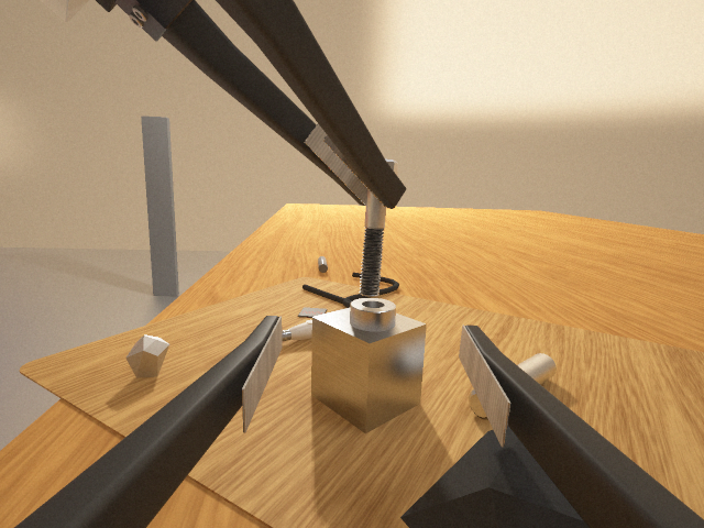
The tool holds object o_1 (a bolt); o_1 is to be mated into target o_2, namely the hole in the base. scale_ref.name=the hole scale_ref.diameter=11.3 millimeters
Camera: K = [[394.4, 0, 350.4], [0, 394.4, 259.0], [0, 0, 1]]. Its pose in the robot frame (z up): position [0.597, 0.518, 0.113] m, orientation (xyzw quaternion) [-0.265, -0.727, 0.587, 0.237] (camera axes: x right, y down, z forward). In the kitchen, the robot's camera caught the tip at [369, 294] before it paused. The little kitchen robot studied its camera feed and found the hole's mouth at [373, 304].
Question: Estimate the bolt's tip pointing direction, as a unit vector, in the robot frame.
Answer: [0.03, -0.02, -1.00]
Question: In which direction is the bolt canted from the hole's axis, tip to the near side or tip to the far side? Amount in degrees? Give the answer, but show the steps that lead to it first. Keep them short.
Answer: If it were straight, the bolt would be seen about 74° from end-on
It's seen about 74° from end-on
Its top leans 74 - 74 = 0°
Answer: 0 deg
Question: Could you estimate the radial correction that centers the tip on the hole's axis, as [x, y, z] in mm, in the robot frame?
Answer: [-1.3, 1.8, 0.0]
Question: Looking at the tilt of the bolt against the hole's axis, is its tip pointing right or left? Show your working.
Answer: Tip at [369, 294]
30 mm back along its center line: [374, 233]
If it were straight, that would be at [371, 233]
The difference has a component of 2.1 px right
At about 2.11 px/mm, that's 2.1 / 2.11 = 1.0 mm
Its top leans asin(1.0 / 30) = 2° that way, so its tip points left
Answer: left
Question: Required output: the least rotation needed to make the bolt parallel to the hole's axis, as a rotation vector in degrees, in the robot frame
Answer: [1, 2, 0]
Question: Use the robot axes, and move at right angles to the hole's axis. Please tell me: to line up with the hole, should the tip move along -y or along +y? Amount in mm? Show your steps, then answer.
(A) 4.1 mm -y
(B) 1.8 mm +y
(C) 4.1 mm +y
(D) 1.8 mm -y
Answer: Move right ≈ 2.2 mm, along [-0.70, 0.71, 0.00]
Move to the far side ≈ -0.4 mm, along [-0.71, -0.70, 0.00]
y: 2.2 × 0.71 + -0.4 × -0.7 = 1.8 mm
Answer: B
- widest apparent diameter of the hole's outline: 23 px
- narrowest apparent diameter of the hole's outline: 7 px
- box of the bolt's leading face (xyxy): [359, 291, 378, 297]
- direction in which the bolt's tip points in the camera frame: [-0.07, 0.98, 0.20]
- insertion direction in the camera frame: [-0.03, 0.98, 0.20]
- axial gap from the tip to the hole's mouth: 5.0 mm
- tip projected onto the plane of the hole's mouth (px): [368, 303]
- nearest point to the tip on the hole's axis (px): [373, 294]
